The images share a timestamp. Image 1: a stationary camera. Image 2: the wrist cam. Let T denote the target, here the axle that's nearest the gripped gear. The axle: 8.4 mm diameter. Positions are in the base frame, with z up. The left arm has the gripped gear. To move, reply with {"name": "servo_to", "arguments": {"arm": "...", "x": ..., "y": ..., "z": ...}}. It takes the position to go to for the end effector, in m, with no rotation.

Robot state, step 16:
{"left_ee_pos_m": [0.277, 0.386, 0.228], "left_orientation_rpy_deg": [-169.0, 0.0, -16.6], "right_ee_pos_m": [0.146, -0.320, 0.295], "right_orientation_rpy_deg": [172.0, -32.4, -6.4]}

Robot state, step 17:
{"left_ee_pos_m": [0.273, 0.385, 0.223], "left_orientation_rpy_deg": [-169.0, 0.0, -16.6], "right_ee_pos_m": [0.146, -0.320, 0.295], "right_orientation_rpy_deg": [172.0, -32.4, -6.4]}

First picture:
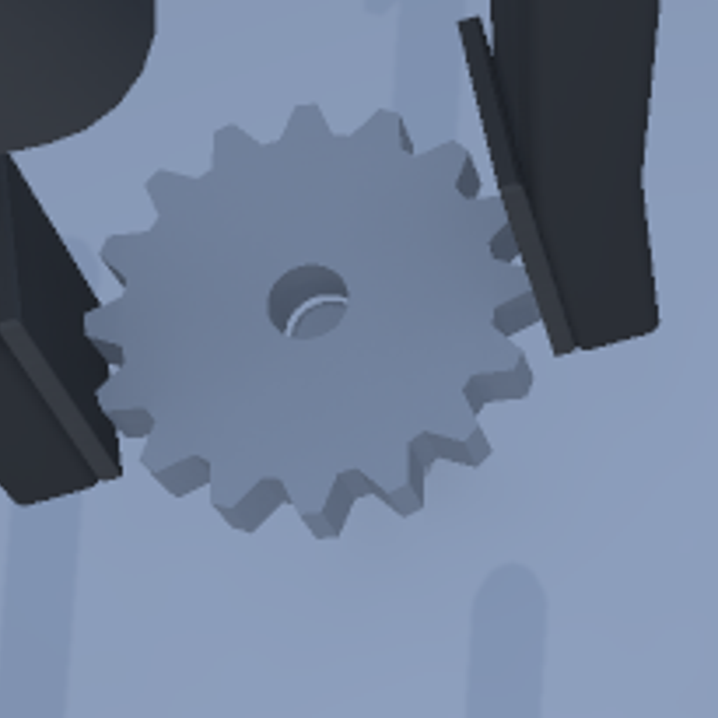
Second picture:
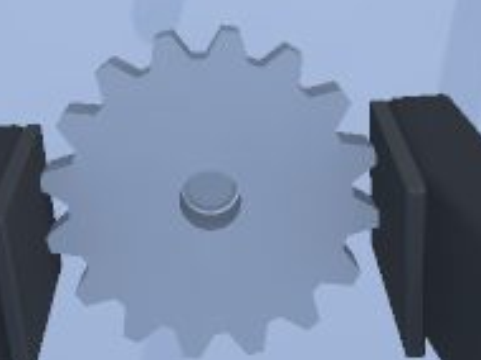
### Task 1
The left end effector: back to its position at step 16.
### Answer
{"name": "servo_to", "arguments": {"arm": "left", "x": 0.277, "y": 0.386, "z": 0.228}}
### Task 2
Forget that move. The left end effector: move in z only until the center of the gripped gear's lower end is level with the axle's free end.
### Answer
{"name": "servo_to", "arguments": {"arm": "left", "x": 0.273, "y": 0.385, "z": 0.223}}
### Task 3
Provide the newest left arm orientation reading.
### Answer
[-169.0, 0.0, -16.6]
